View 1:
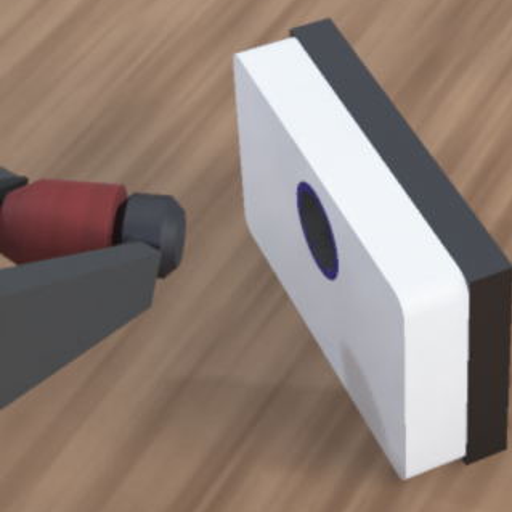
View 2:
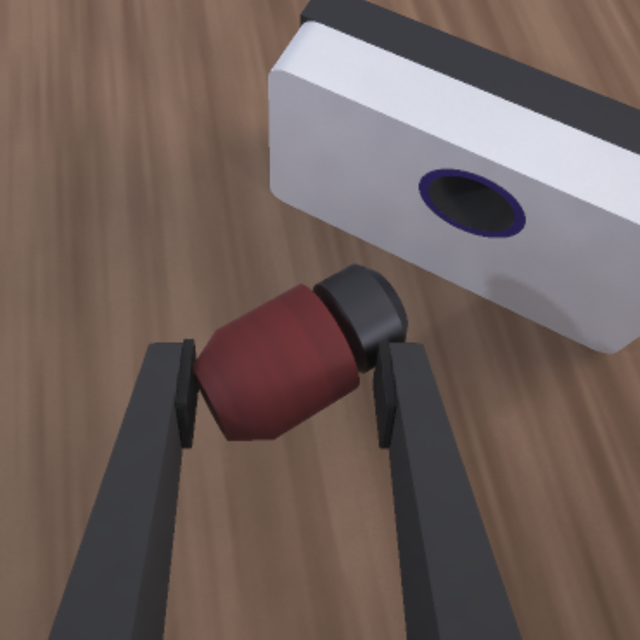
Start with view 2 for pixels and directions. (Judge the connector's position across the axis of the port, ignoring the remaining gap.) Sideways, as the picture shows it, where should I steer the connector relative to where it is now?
Further right
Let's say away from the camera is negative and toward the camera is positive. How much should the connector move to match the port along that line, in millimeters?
-4.6 mm
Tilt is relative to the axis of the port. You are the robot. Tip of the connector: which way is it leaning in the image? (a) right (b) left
a
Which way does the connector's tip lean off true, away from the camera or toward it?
Away
